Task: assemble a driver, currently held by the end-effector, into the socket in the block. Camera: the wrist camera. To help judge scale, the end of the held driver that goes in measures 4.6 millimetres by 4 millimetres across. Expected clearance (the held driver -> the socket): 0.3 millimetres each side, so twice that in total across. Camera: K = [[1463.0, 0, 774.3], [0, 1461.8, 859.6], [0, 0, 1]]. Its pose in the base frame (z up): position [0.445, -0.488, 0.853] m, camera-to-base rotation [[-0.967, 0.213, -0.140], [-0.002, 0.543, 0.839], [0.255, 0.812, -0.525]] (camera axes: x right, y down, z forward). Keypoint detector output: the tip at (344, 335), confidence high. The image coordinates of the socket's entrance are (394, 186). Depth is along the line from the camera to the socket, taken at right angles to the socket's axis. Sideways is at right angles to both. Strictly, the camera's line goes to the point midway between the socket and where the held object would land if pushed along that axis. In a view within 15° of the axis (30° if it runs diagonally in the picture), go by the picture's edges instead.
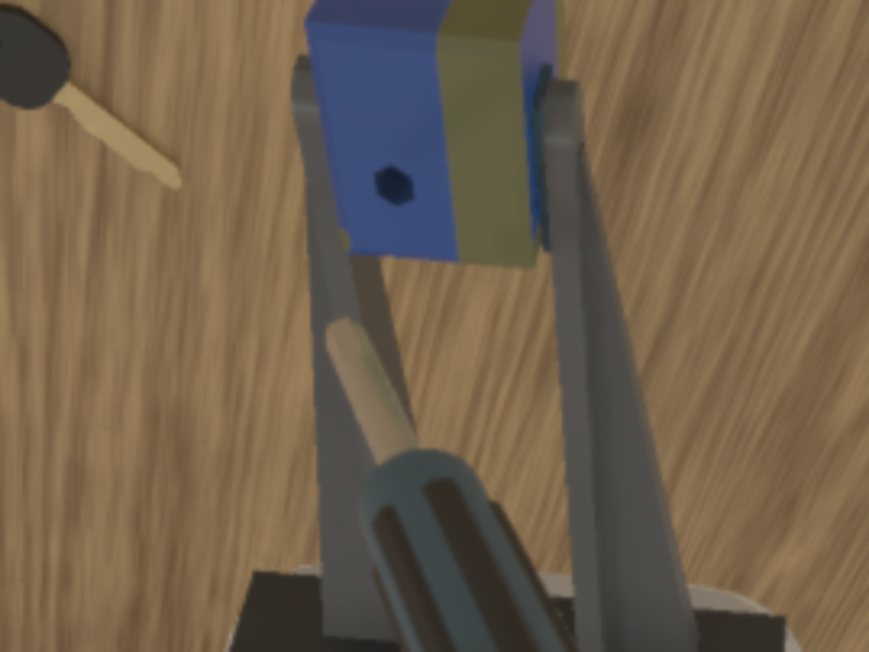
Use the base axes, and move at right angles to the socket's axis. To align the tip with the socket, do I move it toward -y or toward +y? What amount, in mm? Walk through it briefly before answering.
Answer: Move to the right ≈ -0.8 mm, along [-0.82, 0.50, 0.29]
Move further from the camera ≈ -1.5 mm, along [0.49, 0.87, -0.09]
y: -0.8 × 0.5 + -1.5 × 0.87 = -1.7 mm
=> 1.7 mm -y
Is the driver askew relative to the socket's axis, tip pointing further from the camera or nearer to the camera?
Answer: Further
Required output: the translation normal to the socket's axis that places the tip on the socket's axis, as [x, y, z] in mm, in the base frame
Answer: [-0.1, -1.7, -0.1]
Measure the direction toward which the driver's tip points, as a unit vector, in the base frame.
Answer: [0.14, 0.19, -0.97]
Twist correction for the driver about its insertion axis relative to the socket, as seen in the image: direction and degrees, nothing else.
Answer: counterclockwise 15°
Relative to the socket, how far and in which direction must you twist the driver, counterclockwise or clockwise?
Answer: Twist it 15° counterclockwise.
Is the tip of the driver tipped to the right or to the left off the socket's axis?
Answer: Left
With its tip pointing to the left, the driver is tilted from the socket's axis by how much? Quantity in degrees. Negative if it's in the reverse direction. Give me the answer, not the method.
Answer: 18
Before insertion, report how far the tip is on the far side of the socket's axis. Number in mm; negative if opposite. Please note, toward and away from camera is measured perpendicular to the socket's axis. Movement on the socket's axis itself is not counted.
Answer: 1.5
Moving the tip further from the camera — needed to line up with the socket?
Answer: No
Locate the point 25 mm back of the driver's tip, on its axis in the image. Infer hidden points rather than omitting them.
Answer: (391, 439)
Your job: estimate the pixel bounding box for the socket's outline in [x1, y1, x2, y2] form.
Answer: [374, 165, 414, 206]
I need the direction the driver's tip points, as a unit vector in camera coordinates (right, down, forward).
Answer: [-0.38, -0.65, 0.65]
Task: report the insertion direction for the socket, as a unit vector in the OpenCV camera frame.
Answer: [0.05, -0.80, 0.60]
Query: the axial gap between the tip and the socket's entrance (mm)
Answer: 29.1
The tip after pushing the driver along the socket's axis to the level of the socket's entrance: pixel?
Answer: (396, 199)
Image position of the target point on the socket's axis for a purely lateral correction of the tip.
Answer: (341, 322)
